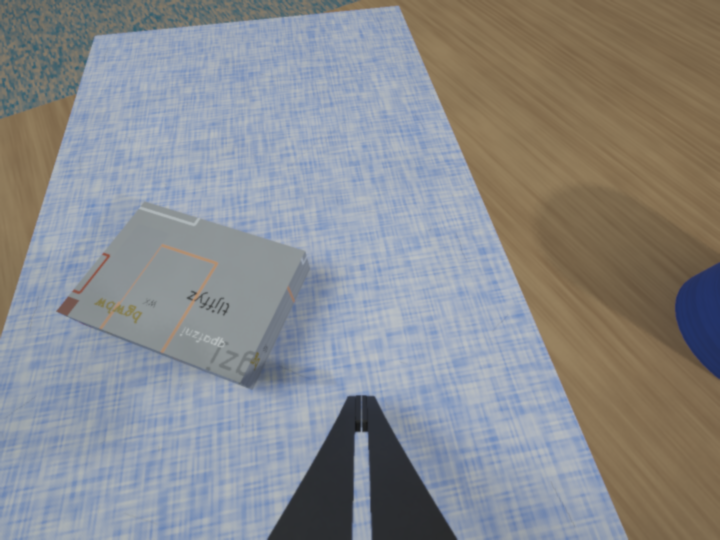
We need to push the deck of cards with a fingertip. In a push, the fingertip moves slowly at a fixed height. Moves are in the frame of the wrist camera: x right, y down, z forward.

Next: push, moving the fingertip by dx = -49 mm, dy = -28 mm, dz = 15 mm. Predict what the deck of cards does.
It slides along with almost no turn.
